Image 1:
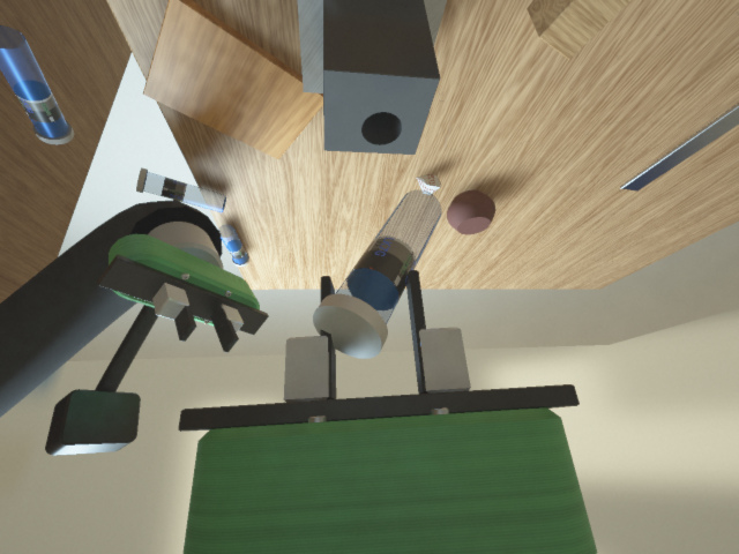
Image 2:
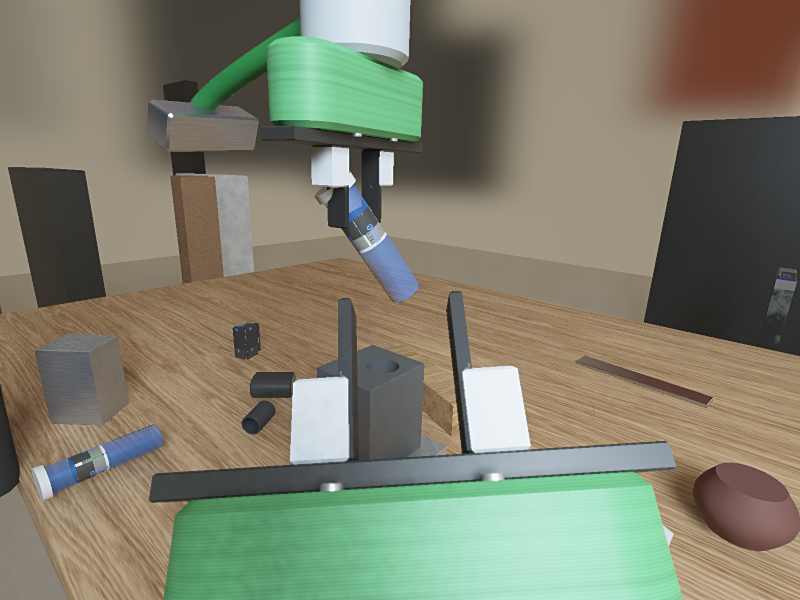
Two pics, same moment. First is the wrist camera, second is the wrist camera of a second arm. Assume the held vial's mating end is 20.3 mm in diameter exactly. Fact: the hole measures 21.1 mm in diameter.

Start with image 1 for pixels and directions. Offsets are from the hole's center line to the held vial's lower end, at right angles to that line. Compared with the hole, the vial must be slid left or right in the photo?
Left
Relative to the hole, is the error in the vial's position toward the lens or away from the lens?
Away from the lens
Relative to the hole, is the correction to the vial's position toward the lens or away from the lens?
Toward the lens
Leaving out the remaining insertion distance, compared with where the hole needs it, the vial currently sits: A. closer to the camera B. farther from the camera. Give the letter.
B
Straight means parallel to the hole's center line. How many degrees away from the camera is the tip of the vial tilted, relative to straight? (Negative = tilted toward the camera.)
27.2°
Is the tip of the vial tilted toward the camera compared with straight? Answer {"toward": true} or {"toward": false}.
{"toward": false}
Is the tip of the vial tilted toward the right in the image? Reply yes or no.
yes
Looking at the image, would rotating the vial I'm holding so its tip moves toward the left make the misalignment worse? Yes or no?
No
